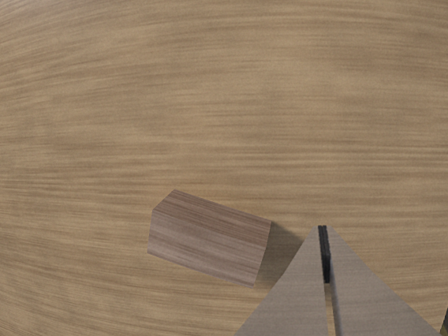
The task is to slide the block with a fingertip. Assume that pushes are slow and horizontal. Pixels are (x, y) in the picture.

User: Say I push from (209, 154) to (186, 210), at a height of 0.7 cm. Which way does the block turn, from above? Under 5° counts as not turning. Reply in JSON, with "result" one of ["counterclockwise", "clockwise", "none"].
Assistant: {"result": "counterclockwise"}
